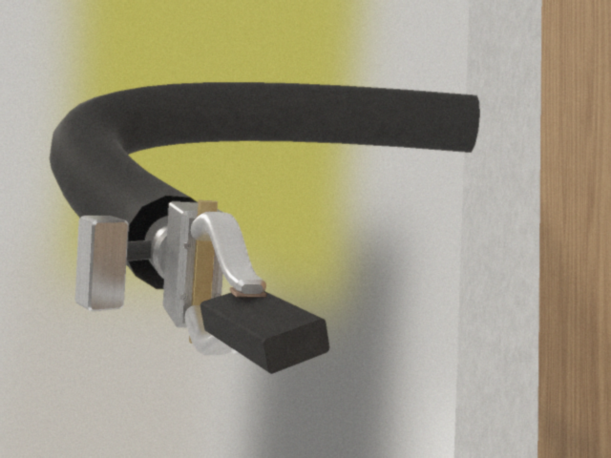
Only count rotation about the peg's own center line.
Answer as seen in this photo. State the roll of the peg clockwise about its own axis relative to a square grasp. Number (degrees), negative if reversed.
-15
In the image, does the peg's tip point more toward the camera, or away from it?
Toward
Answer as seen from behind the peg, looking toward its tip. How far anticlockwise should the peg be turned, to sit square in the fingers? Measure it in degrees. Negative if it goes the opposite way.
15
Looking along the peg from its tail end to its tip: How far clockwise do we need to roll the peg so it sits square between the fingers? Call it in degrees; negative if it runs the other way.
-15
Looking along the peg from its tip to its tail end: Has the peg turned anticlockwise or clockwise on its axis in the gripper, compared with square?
Anticlockwise
